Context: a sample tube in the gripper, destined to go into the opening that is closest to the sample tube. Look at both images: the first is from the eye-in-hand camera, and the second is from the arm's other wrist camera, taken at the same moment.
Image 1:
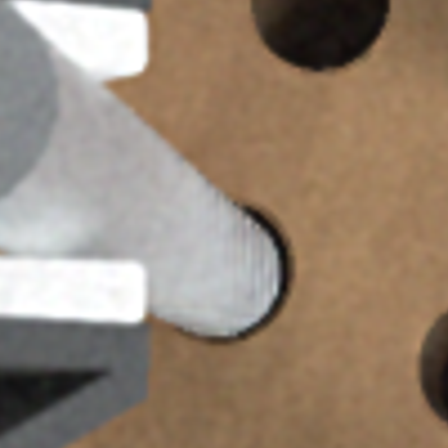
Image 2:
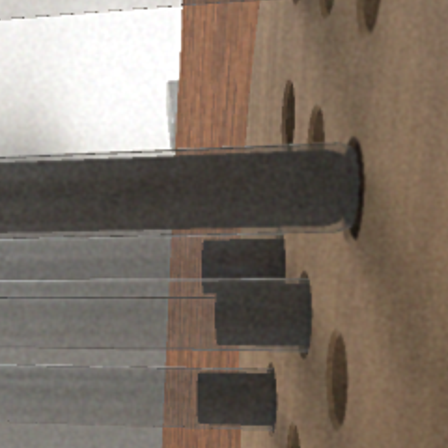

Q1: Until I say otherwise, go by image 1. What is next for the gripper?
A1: It's lined up and straight, so guide it straight in.
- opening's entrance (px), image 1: (219, 268)
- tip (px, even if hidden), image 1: (218, 274)
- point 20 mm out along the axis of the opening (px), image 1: (174, 241)
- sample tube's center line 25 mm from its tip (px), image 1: (162, 238)
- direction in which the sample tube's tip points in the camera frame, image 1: [0.19, 0.01, 0.98]
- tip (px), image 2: (349, 187)
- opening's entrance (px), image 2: (351, 191)
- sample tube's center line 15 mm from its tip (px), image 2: (168, 192)
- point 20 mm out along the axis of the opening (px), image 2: (113, 198)
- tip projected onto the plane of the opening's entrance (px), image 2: (351, 187)
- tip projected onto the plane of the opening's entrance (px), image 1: (219, 274)
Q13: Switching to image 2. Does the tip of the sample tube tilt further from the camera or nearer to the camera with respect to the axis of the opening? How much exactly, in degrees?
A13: 0°
